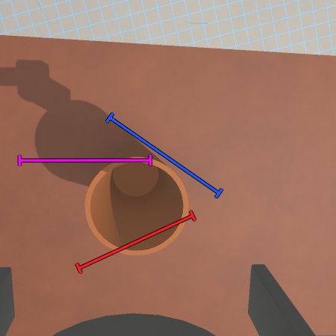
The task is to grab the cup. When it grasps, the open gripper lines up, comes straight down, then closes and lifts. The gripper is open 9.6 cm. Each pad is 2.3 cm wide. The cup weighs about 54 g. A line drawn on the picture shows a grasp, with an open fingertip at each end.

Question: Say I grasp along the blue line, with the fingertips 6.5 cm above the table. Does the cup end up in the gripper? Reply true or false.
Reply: false
